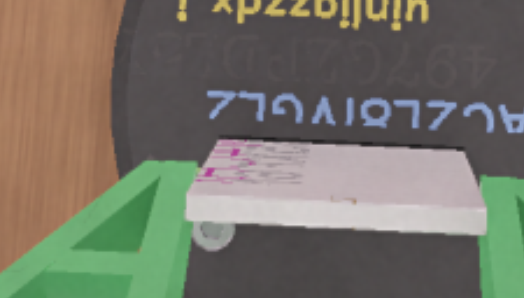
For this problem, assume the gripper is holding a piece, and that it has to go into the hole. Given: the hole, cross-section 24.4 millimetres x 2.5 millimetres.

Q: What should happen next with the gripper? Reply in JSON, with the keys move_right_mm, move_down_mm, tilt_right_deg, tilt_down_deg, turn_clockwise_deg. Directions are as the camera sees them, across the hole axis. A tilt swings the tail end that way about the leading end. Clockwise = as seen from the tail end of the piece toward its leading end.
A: {"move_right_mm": 0.0, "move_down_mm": 0.0, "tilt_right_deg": 0, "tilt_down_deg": 0, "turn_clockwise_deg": 0}

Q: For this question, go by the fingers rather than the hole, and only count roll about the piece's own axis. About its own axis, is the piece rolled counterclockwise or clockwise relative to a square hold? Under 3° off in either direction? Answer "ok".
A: ok

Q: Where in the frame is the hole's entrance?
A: [340, 153]

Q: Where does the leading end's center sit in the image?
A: [340, 155]

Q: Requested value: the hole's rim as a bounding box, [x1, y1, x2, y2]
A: [217, 135, 465, 172]

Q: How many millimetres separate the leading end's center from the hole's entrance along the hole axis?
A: Unclear from nearly end-on: roughly 0 to 4 mm. A look from the side would help.

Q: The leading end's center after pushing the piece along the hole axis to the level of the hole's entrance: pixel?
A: [340, 153]

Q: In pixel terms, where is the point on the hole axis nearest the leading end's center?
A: [340, 155]

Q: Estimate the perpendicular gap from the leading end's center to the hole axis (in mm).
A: 0.0 mm
